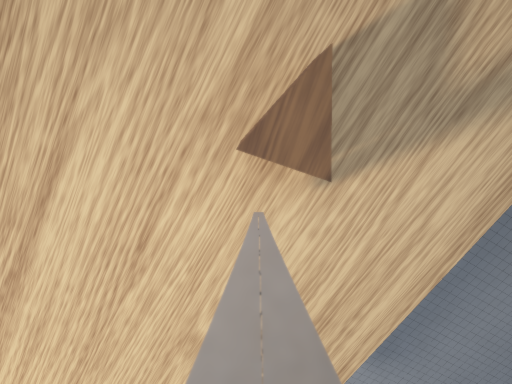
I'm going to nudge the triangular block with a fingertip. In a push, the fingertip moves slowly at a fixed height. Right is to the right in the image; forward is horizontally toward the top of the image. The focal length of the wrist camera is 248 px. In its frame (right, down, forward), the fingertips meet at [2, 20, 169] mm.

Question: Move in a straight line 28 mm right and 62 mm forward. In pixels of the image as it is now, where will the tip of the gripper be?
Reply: [305, 127]

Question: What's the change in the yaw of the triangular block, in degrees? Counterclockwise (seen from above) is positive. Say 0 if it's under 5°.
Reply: 26

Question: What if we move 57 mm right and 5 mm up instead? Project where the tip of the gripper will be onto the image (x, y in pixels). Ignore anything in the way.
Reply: [344, 224]

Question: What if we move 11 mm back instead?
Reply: [258, 234]

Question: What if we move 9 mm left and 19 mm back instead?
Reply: [246, 245]

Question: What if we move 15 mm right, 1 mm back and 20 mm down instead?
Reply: [278, 211]

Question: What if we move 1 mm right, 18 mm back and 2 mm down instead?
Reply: [260, 242]

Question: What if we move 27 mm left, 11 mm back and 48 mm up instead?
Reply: [207, 279]
